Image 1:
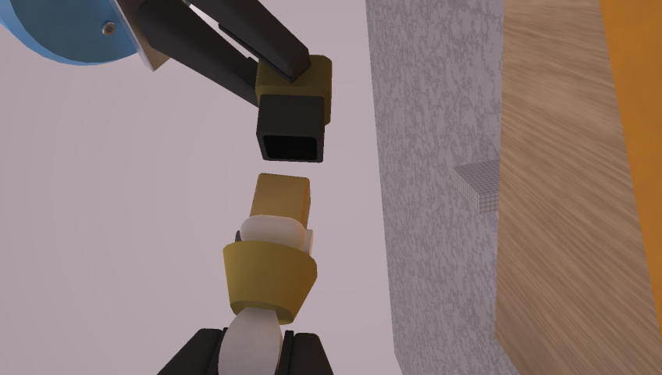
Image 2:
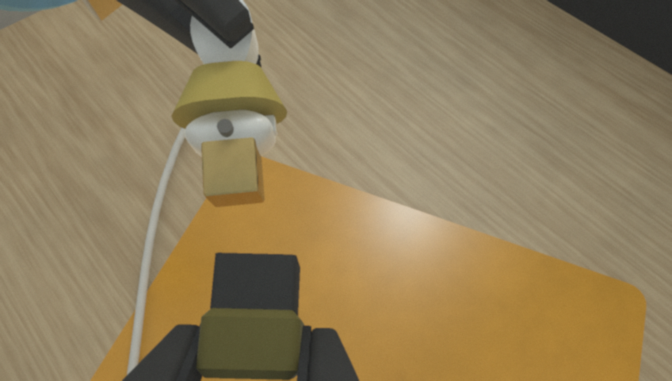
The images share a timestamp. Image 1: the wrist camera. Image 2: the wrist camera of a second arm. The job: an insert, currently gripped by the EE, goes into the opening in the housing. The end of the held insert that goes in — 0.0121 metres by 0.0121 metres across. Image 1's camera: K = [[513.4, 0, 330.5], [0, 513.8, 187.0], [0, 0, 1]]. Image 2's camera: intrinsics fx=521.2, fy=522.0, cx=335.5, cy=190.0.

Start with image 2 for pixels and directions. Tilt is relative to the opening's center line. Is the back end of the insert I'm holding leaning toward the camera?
Yes.

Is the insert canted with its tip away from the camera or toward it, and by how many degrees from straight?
Tip away from the camera, 3°

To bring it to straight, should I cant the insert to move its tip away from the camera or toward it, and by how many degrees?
Tip toward the camera, 3°

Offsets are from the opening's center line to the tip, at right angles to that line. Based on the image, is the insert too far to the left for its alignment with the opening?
Yes

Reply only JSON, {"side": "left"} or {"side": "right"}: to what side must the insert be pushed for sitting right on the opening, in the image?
{"side": "right"}

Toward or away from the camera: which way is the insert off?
Away from the camera

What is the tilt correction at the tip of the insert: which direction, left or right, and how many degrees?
Left, 8°
